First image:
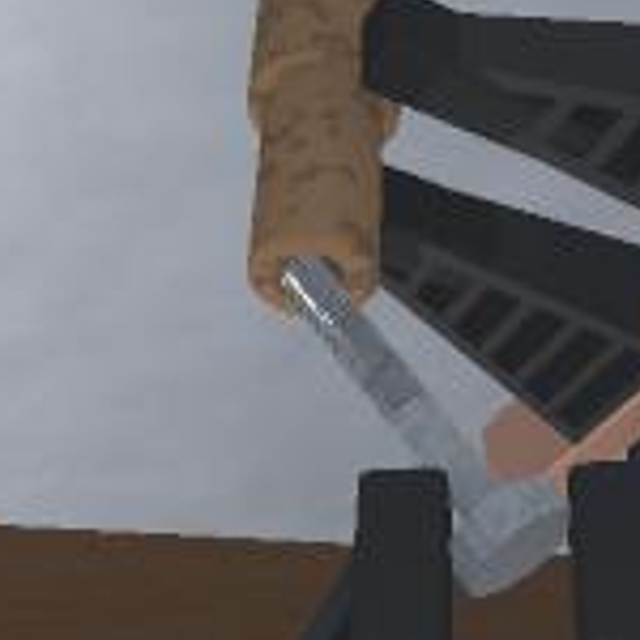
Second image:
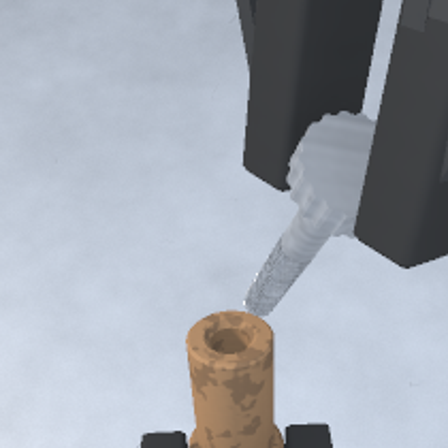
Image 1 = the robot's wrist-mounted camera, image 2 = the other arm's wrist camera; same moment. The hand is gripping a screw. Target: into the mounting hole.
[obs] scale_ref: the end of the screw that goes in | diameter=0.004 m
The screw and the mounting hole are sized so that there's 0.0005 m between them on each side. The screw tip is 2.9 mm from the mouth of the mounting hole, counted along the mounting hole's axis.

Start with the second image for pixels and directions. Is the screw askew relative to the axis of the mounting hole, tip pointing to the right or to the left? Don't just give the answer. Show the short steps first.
Tip at (258, 302)
30 mm back along its center line: (355, 165)
If it were straight, that would be at (254, 34)
The difference has a component of 87.9 px to the right
At about 11.78 px/mm, that's 87.9 / 11.78 = 7.5 mm
Its rear end leans asin(7.5 / 30) = 14° that way, so its tip points to the left
Answer: left

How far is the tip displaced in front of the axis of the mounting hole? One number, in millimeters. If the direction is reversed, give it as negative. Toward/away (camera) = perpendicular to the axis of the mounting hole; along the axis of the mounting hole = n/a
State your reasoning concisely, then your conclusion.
The second image: tip at (258, 302), mounting hole at (230, 336)
The first image: tip at (300, 271), mounting hole at (313, 280)
Let g be the gap along the axis, d the offset away from the second image's camera, and s the offset to the right in the second image
s ≈ 3.7 mm
In the second image it looks 4.0 mm out along the axis: 0.77 g + 0.64 d - 0.02 s = 4.0
In the first image it looks -1.0 mm across the axis (right is positive): -0.91 d + 0.41 s = -1.0
Solving: g = 3.0 mm, d = 2.8 mm
Answer: -2.8

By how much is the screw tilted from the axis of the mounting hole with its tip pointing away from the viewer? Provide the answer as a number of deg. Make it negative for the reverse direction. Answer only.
32
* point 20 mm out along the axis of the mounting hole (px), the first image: (300, 483)
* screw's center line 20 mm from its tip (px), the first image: (442, 451)
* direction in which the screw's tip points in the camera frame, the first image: [-0.60, -0.71, 0.37]
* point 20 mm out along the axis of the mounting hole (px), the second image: (221, 185)
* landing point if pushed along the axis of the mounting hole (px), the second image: (258, 320)
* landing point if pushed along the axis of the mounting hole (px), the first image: (302, 244)

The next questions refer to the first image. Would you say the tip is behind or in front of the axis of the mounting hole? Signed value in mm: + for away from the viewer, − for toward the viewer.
-4.5

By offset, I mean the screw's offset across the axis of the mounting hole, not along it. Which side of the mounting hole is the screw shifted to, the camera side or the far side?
The camera side, 4.5 mm.
